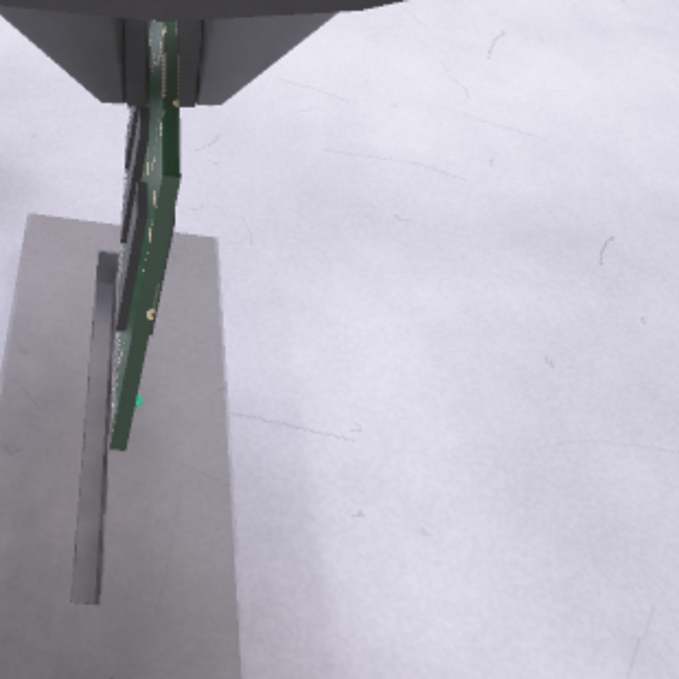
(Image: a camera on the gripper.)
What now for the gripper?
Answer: It's lined up and straight, so slide it straight in.

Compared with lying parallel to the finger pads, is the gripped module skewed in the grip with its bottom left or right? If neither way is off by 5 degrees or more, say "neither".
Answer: Left
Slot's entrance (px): [99, 397]
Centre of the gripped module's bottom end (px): [126, 262]
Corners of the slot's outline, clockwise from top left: [99, 250], [118, 252], [99, 604], [72, 600]
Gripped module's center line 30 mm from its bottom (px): [166, 39]
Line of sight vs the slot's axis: 46 degrees
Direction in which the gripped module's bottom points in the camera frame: [-0.15, 0.86, 0.50]
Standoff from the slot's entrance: 21.8 mm
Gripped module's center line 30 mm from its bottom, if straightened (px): [166, 39]
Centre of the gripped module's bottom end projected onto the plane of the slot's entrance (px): [101, 397]
